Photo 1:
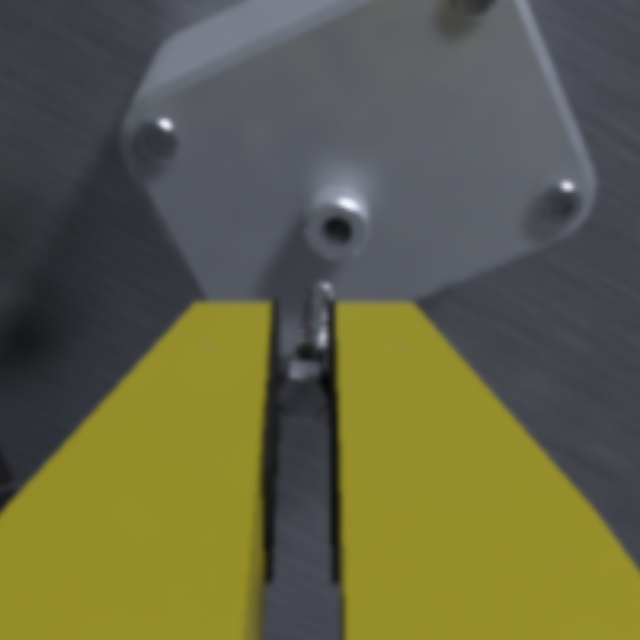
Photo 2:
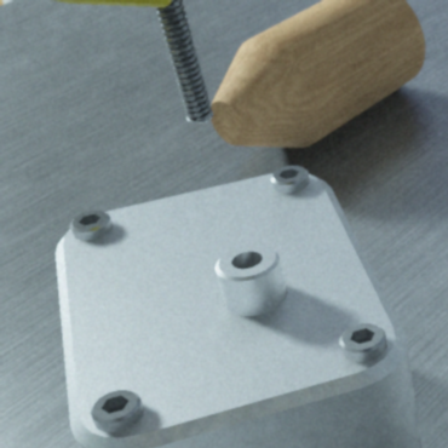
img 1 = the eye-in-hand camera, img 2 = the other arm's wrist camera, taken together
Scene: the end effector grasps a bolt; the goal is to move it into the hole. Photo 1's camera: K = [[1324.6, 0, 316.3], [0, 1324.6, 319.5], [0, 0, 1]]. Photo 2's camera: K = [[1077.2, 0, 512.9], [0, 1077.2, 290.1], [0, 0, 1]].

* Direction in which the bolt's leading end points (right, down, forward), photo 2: [0.05, 0.76, 0.65]
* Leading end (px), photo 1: [320, 294]

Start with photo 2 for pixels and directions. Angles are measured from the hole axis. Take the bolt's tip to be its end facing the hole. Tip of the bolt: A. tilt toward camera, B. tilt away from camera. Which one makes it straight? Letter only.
A
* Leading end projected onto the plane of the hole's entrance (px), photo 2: [238, 269]
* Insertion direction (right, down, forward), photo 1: [0.00, -0.41, 0.91]
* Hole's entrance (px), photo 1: [336, 231]
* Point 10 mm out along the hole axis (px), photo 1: [337, 261]
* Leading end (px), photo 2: [200, 117]
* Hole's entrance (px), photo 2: [247, 260]
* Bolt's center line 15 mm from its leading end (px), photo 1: [309, 355]
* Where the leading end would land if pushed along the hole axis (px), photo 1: [319, 227]
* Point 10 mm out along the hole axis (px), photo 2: [230, 191]
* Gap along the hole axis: 21 mm

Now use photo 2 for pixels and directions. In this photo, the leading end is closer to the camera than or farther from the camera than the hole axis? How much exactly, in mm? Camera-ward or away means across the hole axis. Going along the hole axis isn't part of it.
2 mm closer
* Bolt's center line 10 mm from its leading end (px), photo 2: [177, 35]
